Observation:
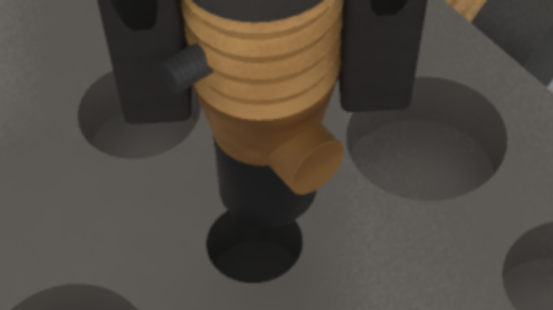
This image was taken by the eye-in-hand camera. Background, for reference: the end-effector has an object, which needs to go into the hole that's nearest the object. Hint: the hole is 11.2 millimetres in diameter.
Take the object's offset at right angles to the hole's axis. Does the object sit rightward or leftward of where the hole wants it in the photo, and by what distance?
Rightward, 1.8 mm
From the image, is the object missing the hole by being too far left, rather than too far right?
No
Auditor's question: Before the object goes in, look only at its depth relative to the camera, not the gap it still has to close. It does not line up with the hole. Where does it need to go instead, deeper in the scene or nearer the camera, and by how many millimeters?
Nearer the camera, 1.4 mm
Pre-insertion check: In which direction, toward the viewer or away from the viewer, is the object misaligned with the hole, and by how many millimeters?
Away from the viewer, 1.4 mm
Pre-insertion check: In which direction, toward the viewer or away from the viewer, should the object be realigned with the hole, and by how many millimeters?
Toward the viewer, 1.4 mm
